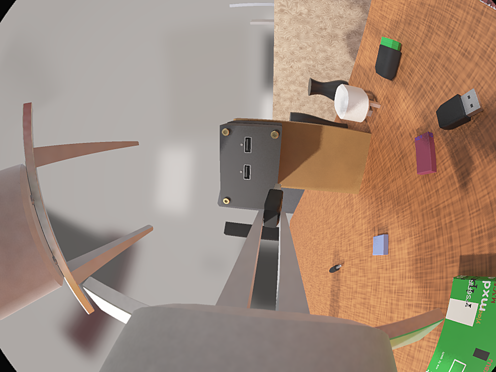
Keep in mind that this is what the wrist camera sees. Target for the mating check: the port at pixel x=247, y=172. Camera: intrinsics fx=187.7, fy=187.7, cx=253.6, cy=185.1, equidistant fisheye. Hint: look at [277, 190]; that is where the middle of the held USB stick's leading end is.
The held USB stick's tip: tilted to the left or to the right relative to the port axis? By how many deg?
right, 5°
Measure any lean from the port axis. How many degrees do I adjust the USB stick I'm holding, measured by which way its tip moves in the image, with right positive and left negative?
-5°
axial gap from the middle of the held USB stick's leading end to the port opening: 24.5 mm
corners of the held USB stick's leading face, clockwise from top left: [275, 183], [281, 183], [280, 198], [274, 197]
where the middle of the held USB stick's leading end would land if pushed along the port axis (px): [277, 178]
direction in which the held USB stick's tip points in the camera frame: [0.23, -0.43, 0.87]
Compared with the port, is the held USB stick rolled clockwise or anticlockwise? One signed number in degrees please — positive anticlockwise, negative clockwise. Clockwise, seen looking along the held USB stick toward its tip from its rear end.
1
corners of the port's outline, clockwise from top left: [244, 165], [250, 165], [249, 179], [244, 178]
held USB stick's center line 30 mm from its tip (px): [271, 214]
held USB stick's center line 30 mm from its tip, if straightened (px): [277, 212]
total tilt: 7°
